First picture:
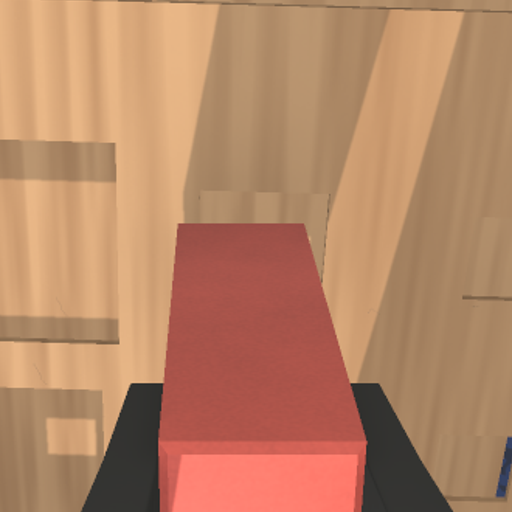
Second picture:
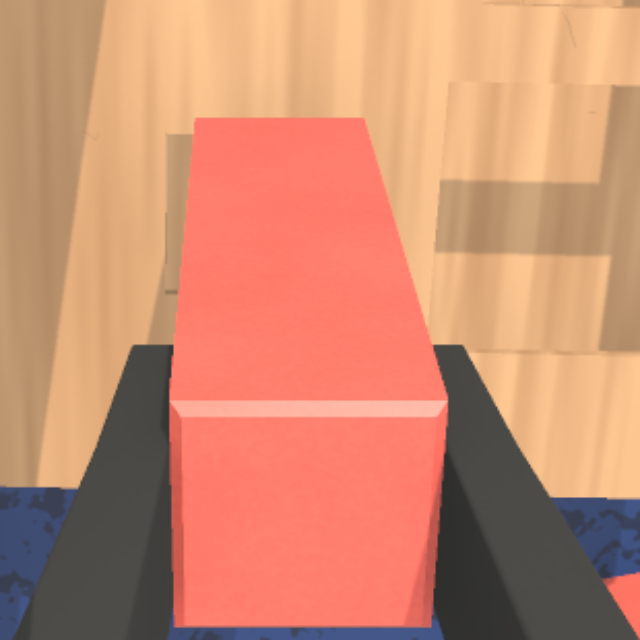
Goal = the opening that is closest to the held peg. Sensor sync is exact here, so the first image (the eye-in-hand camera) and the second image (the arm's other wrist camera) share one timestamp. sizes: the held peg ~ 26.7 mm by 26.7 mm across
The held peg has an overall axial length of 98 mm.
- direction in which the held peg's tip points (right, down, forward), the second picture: [0.00, -0.44, 0.90]
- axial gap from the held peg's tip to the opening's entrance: 4 mm
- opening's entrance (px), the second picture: (248, 217)
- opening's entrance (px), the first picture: (261, 253)
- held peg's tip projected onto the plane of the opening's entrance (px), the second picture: (277, 188)
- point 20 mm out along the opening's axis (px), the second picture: (251, 254)
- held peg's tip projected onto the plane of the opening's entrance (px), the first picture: (239, 273)
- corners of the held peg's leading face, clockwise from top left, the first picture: (183, 227), (297, 227), (293, 333), (184, 333)
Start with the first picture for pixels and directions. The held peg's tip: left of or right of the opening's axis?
left
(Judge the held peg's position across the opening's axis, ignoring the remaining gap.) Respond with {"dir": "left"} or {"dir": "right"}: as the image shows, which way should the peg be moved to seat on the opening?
{"dir": "right"}
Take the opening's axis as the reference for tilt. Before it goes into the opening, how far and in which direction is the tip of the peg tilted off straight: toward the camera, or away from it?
4° away from the camera
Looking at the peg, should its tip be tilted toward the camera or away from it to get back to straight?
toward
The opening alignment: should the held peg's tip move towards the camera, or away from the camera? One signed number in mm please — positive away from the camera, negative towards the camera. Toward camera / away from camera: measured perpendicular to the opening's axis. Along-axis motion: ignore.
-5
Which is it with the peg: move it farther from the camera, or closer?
Move it closer to the camera, 5 mm.
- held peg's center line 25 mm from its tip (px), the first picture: (243, 324)
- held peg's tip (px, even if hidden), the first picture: (239, 281)
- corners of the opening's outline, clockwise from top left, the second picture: (166, 133), (335, 137), (326, 297), (165, 293)
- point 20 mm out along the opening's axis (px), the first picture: (265, 290)
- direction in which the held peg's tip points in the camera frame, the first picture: [0.00, -0.44, 0.90]
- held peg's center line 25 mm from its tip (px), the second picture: (282, 251)
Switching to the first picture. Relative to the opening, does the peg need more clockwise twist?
Yes.
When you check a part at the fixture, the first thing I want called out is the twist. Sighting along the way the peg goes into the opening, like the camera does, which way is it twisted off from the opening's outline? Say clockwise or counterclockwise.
counterclockwise
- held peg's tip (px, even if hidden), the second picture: (278, 195)
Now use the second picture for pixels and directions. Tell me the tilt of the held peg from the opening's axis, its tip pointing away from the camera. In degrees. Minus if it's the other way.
-4
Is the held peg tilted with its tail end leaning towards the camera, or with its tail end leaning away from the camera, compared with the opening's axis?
away
